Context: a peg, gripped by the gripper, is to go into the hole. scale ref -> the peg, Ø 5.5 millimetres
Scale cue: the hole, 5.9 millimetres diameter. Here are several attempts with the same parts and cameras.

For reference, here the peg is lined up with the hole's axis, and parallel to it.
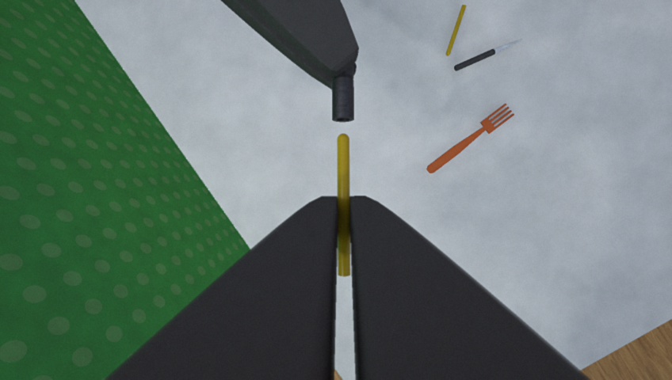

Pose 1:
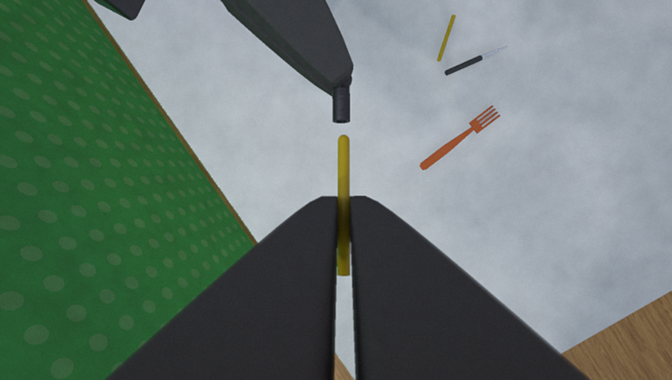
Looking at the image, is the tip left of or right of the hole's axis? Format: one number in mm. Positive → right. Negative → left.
1

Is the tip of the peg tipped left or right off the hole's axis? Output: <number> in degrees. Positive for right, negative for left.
0

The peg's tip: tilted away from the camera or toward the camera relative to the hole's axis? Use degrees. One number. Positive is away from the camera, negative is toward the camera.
9
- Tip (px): [343, 134]
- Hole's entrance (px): [341, 121]

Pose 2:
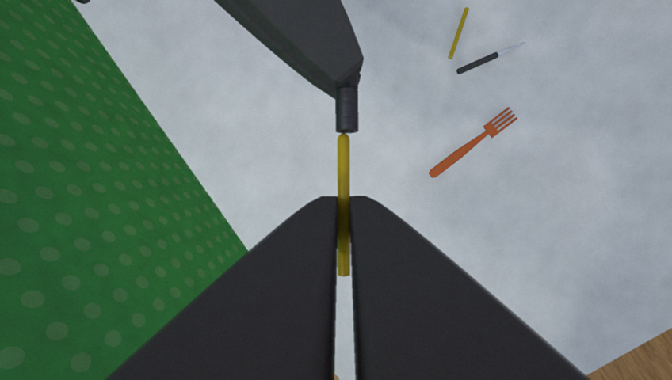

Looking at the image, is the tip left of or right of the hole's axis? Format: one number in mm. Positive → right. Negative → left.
-1

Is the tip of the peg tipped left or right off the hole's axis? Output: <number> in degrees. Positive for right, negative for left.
0

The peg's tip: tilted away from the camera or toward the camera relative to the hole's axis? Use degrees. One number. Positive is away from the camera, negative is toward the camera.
0

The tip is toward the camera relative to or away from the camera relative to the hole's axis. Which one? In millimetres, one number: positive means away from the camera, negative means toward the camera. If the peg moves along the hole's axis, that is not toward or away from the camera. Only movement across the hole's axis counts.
4
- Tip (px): [343, 133]
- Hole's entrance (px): [347, 131]

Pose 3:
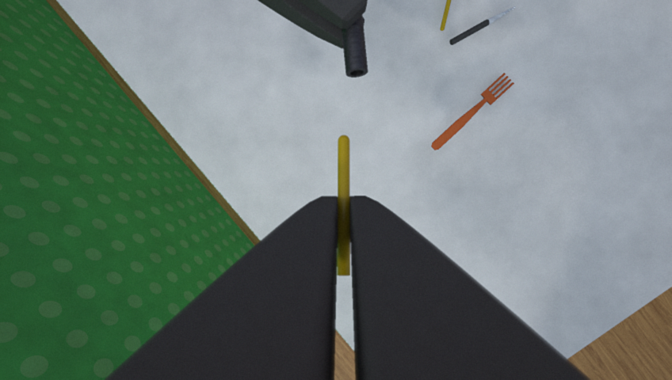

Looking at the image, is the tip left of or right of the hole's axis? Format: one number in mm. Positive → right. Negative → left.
-8

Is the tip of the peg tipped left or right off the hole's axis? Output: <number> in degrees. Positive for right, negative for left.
5

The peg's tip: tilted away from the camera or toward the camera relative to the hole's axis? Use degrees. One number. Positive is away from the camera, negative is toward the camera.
10

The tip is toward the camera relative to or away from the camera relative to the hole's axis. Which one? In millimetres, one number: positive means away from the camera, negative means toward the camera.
6
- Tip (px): [343, 135]
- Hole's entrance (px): [356, 73]

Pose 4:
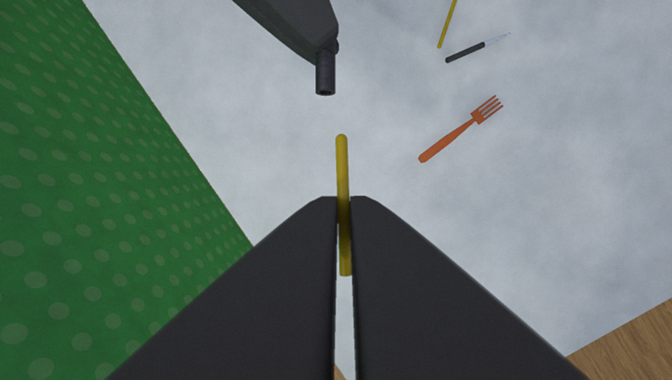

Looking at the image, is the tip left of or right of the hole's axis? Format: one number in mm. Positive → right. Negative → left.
7

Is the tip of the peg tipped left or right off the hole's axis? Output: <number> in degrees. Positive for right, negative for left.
-2

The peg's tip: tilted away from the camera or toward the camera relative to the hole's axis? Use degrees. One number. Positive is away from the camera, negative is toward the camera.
2

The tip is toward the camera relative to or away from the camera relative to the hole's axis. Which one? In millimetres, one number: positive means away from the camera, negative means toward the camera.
-9
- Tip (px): [341, 133]
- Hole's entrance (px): [325, 92]

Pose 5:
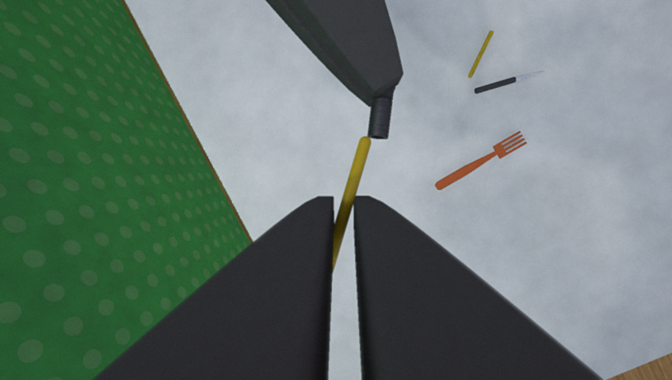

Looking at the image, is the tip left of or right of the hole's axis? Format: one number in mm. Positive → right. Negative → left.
-5

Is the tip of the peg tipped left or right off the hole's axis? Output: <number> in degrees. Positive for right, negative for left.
10

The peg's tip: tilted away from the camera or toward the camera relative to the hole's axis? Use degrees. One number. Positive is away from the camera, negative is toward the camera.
1
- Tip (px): [366, 136]
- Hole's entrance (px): [377, 137]

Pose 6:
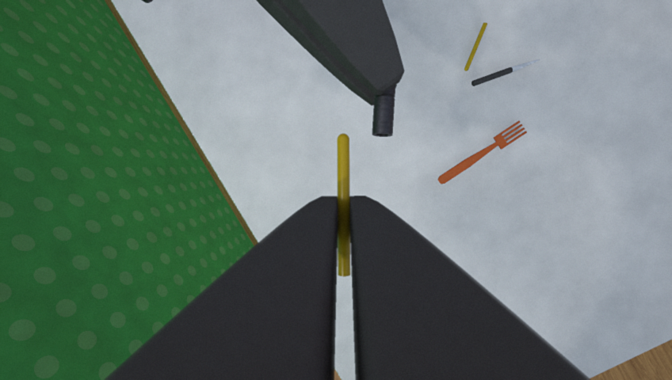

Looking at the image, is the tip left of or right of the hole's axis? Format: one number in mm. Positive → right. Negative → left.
-17

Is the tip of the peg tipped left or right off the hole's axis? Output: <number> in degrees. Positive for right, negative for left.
-4

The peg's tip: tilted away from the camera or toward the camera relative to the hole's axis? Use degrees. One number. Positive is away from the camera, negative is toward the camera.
0

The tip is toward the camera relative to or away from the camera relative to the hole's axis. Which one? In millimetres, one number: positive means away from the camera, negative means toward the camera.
-11
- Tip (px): [343, 133]
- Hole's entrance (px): [382, 134]

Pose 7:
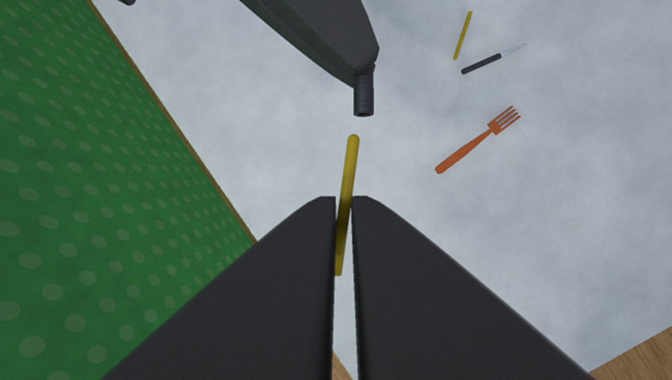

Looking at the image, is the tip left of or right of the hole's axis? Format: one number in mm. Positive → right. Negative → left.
-4

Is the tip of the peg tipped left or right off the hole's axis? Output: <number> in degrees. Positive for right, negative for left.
8

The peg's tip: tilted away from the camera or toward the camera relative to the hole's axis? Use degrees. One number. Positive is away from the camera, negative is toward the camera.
-1

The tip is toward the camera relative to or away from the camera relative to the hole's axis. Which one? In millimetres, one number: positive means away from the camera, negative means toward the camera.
-10
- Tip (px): [354, 134]
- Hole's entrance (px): [363, 114]
